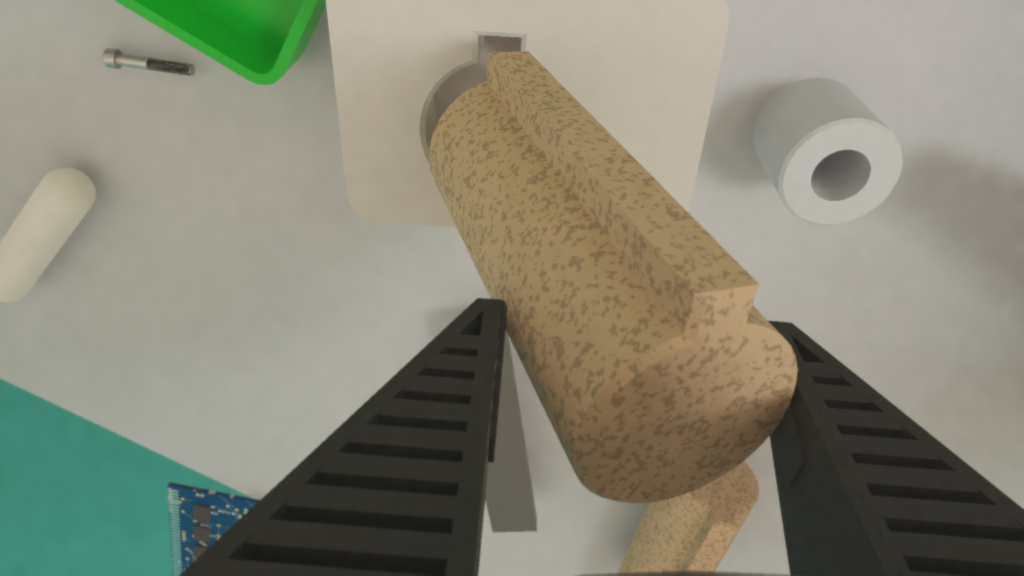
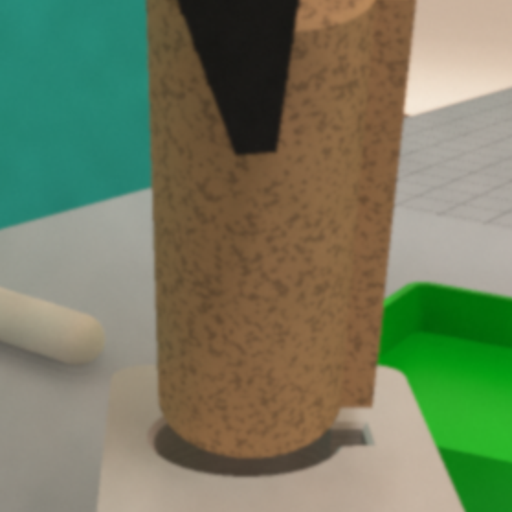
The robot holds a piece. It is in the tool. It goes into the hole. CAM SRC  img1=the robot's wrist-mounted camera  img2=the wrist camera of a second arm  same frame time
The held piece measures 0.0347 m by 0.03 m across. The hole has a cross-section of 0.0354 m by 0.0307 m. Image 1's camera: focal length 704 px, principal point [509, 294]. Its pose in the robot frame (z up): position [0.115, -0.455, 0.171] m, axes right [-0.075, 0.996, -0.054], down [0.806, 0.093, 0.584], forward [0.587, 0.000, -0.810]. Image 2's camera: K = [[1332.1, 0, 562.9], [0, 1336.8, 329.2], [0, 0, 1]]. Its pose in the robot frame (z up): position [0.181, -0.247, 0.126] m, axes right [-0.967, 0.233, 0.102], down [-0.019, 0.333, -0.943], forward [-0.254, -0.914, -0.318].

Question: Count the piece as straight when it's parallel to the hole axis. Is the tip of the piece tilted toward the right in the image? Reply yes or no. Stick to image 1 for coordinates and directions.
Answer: no
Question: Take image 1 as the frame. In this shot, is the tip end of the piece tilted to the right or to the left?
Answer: It's tilted to the left.
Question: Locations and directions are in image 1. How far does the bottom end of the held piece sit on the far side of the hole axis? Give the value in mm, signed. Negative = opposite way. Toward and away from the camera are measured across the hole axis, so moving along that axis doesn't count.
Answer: -0.6
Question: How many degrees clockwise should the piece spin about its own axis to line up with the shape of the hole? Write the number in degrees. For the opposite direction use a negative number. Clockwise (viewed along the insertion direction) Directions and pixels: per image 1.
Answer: -1.2
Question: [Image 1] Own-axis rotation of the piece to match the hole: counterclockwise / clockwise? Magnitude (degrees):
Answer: 1.2° counterclockwise
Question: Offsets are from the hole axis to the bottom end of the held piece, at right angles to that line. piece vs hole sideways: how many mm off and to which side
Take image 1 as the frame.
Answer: 1.3 mm, right
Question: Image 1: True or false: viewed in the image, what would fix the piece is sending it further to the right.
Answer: False
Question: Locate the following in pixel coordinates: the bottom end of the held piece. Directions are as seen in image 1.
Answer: [500, 148]
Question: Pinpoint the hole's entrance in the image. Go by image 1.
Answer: [496, 135]
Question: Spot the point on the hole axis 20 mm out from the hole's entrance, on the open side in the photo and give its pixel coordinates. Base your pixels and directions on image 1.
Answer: [489, 178]
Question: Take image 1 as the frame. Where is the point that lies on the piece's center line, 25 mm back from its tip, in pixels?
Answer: [543, 210]
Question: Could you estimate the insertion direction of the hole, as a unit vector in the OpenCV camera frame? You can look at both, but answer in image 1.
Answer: [0.05, -0.58, 0.81]
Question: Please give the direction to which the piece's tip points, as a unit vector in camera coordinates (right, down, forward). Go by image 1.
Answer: [-0.31, -0.59, 0.75]
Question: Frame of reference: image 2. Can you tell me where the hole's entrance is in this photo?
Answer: [247, 435]
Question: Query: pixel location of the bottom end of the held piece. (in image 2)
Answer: [251, 397]
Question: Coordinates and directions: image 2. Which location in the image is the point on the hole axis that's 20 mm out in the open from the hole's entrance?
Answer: [250, 323]
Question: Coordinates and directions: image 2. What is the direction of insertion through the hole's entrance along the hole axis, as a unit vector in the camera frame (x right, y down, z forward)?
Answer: [-0.10, 0.94, 0.32]
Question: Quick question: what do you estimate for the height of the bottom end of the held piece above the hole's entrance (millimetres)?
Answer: 7.5
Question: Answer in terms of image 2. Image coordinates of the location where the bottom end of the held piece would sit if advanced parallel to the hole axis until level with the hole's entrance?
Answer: [250, 438]
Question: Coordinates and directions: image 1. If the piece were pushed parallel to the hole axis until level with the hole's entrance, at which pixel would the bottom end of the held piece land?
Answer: [503, 133]
